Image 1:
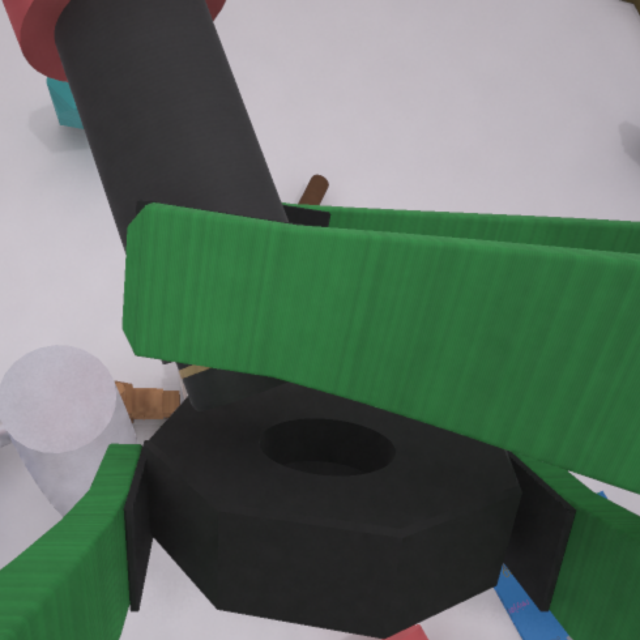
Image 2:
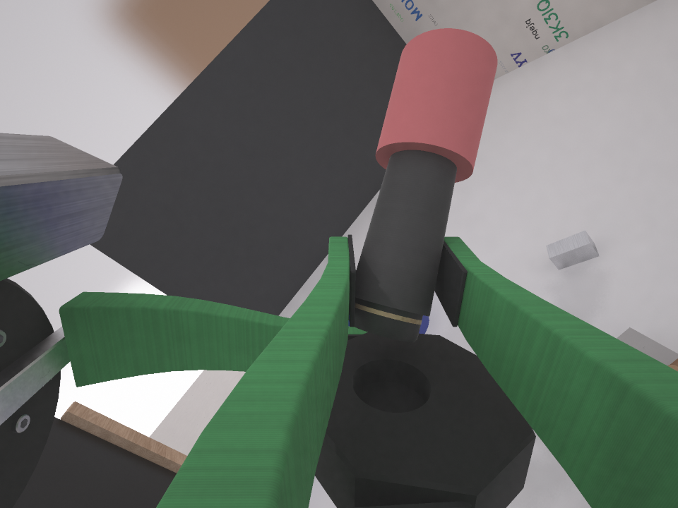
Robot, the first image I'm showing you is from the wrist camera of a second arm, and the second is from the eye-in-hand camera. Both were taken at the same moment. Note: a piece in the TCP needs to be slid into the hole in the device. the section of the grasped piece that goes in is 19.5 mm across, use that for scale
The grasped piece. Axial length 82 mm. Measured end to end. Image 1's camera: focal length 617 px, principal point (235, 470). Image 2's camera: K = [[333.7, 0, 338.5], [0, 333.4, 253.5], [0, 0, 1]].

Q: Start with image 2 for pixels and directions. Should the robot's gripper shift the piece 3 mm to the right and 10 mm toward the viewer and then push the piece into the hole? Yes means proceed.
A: No. Swing the piece's rear end 10° to the left and 25° toward the viewer, pivoting on its leading end. Then make that move, and slide it straight in.
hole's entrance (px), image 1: (326, 444)
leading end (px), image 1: (259, 388)
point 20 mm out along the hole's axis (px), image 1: (340, 308)
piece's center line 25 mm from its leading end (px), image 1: (196, 211)
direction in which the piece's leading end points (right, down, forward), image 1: [0.34, 0.92, 0.17]
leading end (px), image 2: (381, 332)
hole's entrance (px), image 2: (391, 383)
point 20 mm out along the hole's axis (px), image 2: (395, 314)
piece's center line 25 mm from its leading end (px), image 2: (402, 246)
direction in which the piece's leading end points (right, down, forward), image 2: [-0.25, 0.96, -0.08]
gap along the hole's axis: 9 mm
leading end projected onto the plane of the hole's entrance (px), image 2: (380, 358)
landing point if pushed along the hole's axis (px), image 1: (257, 445)

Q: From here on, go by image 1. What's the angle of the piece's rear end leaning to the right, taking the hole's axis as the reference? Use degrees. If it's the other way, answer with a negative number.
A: -23
